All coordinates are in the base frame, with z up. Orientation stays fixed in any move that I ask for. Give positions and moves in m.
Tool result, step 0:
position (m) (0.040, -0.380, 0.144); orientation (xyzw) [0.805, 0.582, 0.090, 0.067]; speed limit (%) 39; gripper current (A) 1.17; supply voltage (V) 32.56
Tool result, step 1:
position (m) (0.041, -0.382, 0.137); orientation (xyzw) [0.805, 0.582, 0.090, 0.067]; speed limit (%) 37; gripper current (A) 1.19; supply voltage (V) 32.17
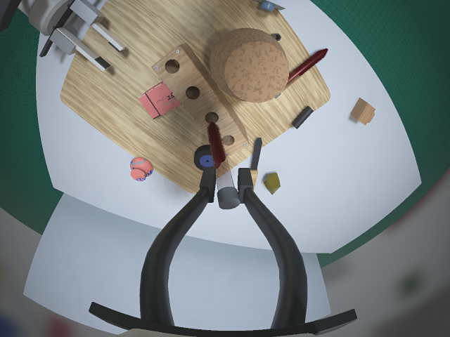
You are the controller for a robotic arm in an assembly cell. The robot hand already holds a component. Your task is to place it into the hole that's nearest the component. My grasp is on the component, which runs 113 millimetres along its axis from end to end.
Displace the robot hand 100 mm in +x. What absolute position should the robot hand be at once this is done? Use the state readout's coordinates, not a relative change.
(0.141, -0.382, 0.137)
